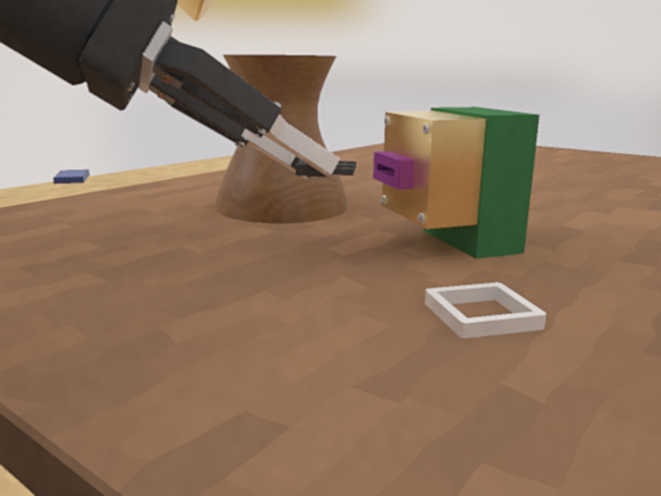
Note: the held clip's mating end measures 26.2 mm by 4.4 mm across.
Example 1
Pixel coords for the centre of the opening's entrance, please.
[385, 170]

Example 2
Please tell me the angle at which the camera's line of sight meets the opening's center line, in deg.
65

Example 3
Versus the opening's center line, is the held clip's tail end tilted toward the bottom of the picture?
no

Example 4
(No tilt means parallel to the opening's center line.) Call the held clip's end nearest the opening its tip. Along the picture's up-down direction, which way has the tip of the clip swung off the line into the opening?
Downward

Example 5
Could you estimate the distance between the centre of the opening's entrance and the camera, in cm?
38.8 cm

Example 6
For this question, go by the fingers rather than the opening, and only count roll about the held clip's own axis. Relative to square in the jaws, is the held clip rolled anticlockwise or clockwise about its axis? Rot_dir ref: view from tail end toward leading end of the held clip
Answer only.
clockwise

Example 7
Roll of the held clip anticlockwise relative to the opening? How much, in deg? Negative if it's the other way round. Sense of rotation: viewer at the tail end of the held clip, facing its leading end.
-3

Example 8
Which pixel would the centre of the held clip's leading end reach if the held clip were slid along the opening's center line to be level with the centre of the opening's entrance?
[386, 166]

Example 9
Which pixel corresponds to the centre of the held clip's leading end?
[355, 168]

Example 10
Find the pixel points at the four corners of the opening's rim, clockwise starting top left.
[377, 162], [394, 169], [394, 177], [377, 170]

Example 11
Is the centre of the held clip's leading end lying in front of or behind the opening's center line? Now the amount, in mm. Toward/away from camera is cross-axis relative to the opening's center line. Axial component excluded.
2 mm in front

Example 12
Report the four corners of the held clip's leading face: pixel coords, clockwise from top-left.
[356, 161], [356, 167], [353, 175], [353, 168]

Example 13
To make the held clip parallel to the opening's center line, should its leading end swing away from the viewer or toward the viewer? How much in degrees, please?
25° away

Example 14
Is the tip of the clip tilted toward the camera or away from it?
toward

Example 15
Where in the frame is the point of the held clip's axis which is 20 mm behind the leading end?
[323, 166]

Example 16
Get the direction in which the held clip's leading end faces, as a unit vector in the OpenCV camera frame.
[0.99, 0.06, -0.10]

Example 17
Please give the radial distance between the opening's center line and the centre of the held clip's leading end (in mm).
3
